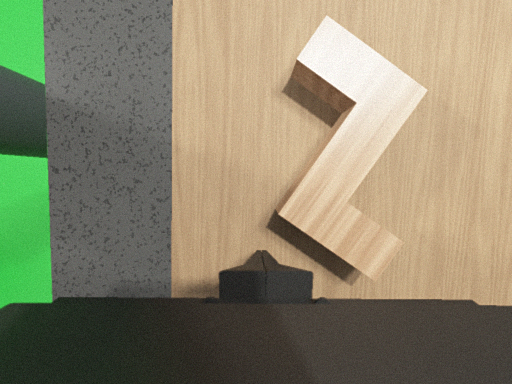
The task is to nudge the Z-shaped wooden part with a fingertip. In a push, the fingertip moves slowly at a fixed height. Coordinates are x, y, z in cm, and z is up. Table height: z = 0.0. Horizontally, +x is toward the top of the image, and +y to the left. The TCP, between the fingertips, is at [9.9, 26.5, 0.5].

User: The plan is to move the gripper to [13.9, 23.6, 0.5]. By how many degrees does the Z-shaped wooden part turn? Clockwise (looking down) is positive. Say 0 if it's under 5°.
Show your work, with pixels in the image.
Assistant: The push goes from [261, 256] to [317, 182].
In the image, it goes mostly up.
The center of mass is at [344, 154]. Projected to the push's height, it's at [340, 155].
The push's line passes through the center of mass.
Pushing up, through the center of mass, slides it with almost no turn.
Answer: 0
